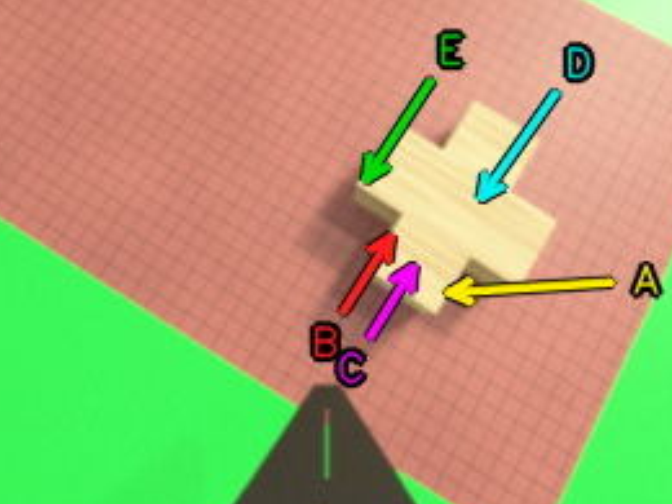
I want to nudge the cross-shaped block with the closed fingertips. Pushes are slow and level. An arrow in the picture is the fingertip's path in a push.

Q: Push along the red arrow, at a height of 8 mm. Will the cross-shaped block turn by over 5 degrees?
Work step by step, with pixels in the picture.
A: The push goes from (343, 311) to (390, 237).
In the picture, it goes mostly up.
The center of mass is at (447, 209). Projected to the push's height, it's at (442, 212).
The push's line passes left of the center of mass.
Pushing up, left of the center of mass, turns it clockwise.
Answer: Yes.
